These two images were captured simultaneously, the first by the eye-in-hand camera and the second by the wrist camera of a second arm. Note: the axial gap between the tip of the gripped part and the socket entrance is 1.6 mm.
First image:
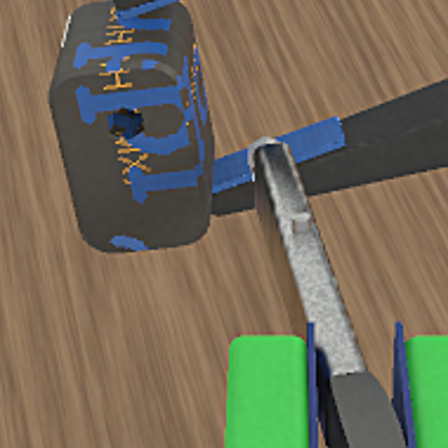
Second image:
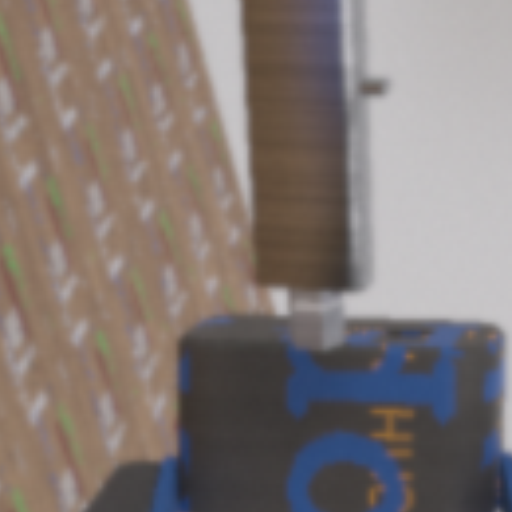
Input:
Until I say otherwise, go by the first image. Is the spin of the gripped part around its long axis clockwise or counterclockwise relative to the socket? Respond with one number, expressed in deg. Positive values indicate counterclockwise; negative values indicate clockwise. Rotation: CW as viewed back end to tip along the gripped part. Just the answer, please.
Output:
-8.1
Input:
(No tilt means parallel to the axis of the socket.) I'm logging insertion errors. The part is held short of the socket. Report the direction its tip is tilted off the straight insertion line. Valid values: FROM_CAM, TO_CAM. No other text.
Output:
FROM_CAM
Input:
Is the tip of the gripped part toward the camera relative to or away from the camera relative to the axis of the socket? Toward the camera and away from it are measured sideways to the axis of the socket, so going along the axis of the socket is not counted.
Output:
Away
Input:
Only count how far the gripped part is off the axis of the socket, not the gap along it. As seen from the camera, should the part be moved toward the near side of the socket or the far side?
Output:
near
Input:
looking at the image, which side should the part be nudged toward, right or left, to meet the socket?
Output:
left
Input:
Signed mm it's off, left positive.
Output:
-17.2 mm
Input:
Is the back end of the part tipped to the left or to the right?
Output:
right
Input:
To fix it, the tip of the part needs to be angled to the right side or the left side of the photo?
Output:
It needs to be angled to the right side.
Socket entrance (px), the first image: (125, 125)
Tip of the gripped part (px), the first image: (264, 151)
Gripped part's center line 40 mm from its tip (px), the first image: (343, 397)
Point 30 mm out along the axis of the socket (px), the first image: (96, 300)
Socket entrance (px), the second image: (406, 332)
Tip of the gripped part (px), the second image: (317, 341)
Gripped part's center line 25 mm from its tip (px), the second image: (304, 29)
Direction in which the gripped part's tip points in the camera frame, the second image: [0.04, 0.91, 0.40]
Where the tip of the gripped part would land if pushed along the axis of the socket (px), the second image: (317, 360)
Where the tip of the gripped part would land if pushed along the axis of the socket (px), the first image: (264, 143)
